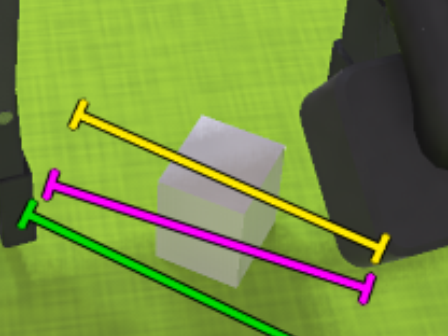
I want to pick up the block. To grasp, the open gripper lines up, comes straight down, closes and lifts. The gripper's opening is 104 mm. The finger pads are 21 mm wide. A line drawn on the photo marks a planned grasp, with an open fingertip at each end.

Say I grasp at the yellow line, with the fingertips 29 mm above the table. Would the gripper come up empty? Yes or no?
No
